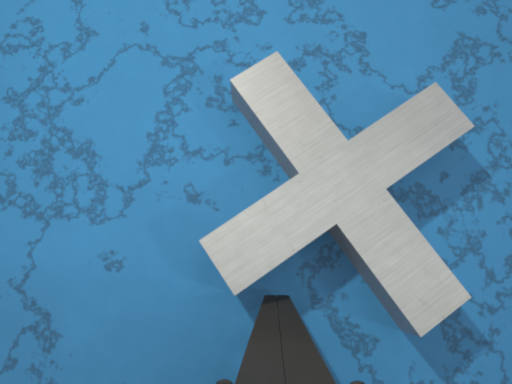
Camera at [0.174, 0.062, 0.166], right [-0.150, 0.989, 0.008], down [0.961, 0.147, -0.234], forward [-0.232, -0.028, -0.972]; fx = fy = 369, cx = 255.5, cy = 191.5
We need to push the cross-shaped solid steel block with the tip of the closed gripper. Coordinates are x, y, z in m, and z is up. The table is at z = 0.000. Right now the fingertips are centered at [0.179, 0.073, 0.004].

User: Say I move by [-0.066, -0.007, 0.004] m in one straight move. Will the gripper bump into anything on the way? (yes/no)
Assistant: yes
